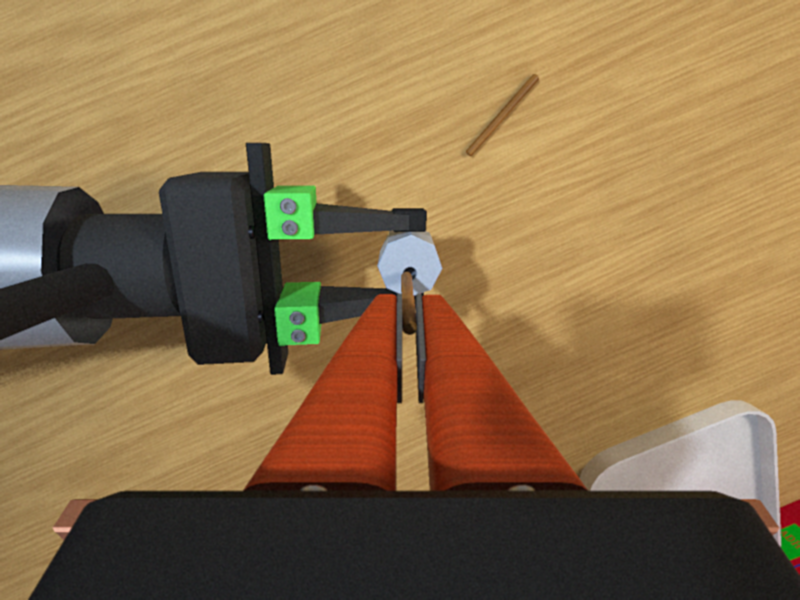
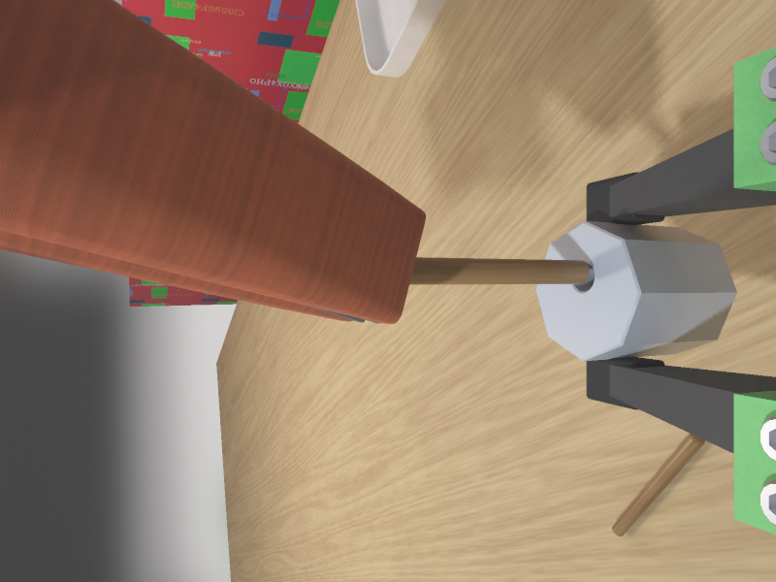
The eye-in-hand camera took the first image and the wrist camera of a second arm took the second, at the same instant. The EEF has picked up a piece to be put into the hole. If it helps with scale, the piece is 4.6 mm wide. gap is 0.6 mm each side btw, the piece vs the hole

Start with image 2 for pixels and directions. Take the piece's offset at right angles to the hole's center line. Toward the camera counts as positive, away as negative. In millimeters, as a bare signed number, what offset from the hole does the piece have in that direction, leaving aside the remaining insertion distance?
2

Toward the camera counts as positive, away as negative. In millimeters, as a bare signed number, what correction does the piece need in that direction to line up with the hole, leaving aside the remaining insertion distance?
-2

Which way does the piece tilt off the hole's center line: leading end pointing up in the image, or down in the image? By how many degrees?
0 degrees

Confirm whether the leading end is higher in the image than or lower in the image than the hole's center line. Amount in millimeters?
higher, 1 mm

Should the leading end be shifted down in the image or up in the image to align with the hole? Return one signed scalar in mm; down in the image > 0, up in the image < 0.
1
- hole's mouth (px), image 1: (409, 273)
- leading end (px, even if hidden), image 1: (406, 276)
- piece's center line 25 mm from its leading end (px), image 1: (407, 296)
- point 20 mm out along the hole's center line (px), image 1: (411, 288)
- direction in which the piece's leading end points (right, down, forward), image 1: [-0.01, -0.34, 0.94]
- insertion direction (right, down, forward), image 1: [0.00, -0.34, 0.94]
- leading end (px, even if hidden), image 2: (582, 272)
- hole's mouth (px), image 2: (582, 276)
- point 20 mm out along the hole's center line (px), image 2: (501, 275)
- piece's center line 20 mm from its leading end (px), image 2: (499, 271)
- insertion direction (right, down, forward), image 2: [0.88, 0.00, 0.48]
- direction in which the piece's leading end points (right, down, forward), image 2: [0.88, -0.01, 0.48]
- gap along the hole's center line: 1 mm
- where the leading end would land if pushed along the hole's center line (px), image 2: (588, 272)
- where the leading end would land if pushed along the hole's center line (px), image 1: (406, 275)
